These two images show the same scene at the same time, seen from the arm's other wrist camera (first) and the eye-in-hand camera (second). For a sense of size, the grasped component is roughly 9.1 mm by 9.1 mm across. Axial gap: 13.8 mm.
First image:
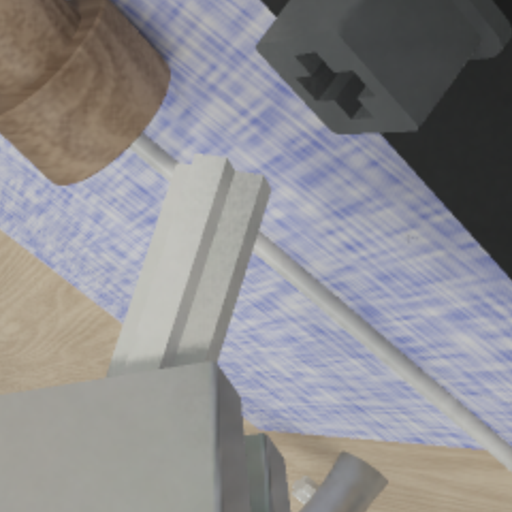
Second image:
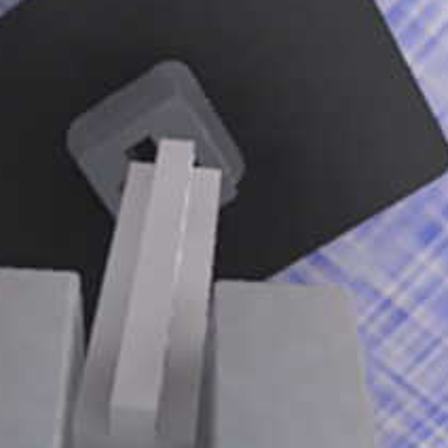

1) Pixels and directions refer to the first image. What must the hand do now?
Swing the grasped component's tail end 17.9° to the left and 2.7° further from the camera, pivoting on its tip. Twist it 35.6° anticlockwise, as seen from its tail end. Shift the grasped component 3.5 mm to the right and 0.6 mm nearer to the camera. Then push it straight in.
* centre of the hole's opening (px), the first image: (334, 86)
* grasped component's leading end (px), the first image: (224, 175)
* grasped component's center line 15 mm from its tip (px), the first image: (178, 317)
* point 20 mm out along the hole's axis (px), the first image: (217, 245)
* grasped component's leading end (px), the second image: (175, 180)
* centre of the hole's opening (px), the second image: (158, 177)
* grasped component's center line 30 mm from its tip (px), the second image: (142, 380)
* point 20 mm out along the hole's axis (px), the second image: (163, 230)
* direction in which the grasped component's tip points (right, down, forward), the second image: [0.13, -0.66, 0.74]
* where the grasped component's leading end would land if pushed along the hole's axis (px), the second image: (169, 148)
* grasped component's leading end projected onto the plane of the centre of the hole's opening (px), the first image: (303, 68)
